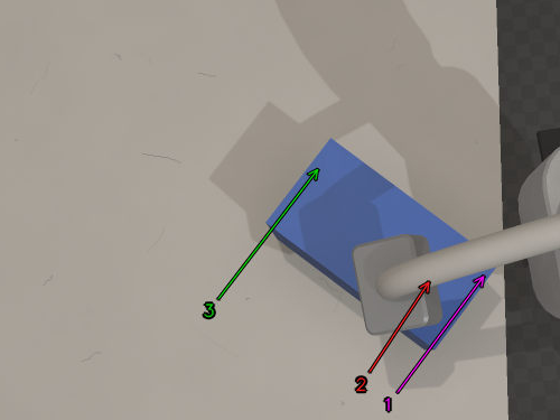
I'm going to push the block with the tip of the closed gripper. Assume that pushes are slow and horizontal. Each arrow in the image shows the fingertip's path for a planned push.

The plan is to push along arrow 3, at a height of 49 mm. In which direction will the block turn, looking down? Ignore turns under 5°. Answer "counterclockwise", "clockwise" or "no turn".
clockwise
